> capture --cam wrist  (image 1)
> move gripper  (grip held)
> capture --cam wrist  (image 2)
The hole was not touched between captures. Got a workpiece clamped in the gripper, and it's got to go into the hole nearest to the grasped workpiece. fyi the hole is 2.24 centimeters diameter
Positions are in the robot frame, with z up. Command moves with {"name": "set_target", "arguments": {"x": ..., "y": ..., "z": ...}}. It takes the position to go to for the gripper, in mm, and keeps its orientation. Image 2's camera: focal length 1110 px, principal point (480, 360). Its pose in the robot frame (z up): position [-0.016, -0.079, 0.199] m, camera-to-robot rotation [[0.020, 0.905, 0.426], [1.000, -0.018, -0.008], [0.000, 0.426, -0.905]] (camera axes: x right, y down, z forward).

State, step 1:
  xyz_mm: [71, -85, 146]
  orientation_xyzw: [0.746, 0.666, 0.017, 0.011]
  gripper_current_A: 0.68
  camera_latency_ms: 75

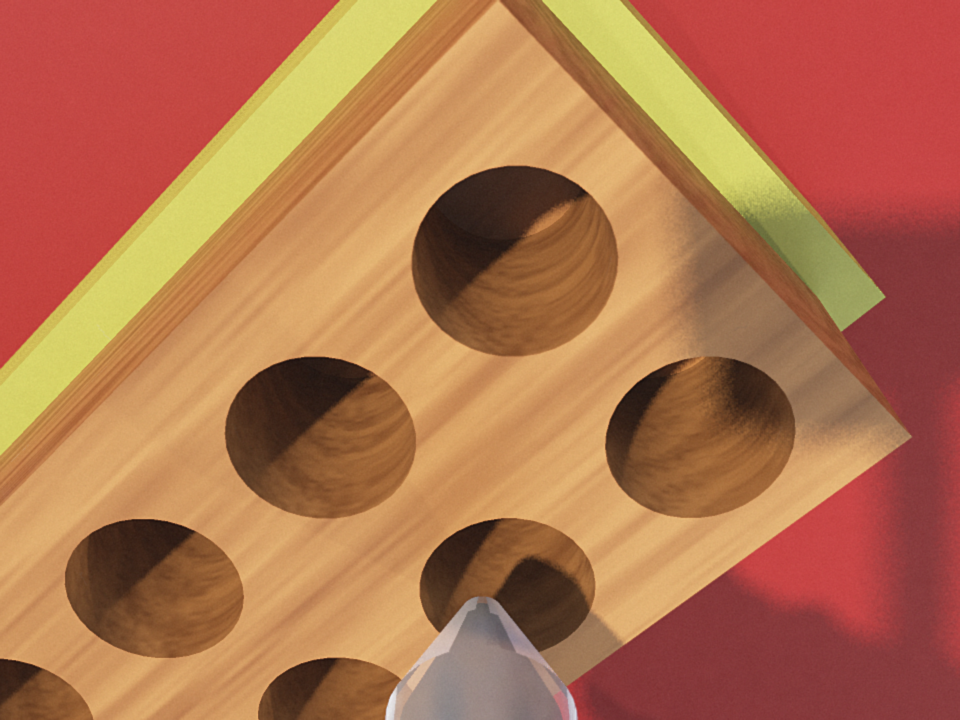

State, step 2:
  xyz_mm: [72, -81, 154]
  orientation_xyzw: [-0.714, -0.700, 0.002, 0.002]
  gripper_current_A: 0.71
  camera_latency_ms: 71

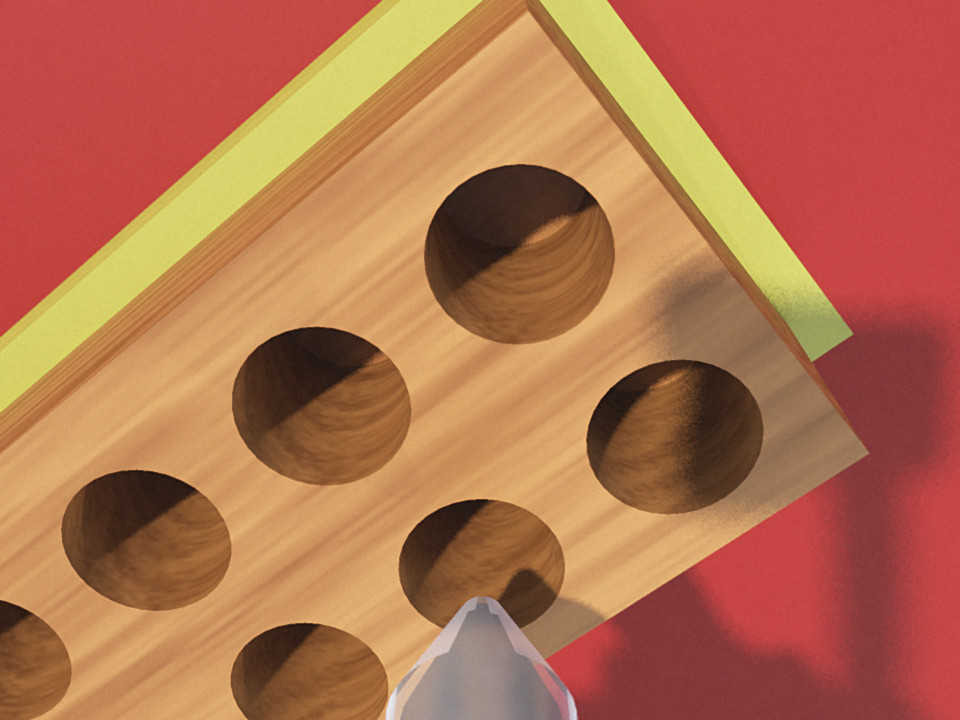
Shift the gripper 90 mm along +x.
{"name": "set_target", "arguments": {"x": 162, "y": -81, "z": 154}}
